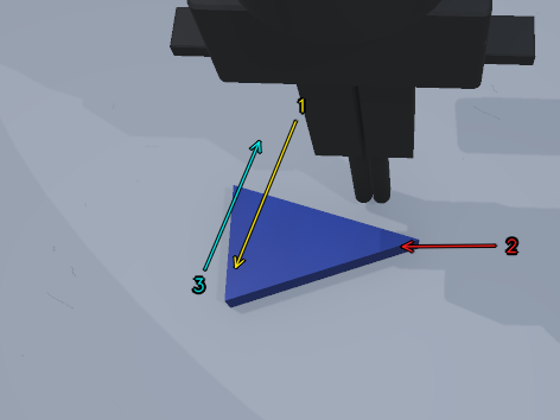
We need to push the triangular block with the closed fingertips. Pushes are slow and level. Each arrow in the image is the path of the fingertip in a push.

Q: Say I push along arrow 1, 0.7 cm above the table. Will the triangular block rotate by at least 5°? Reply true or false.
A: true
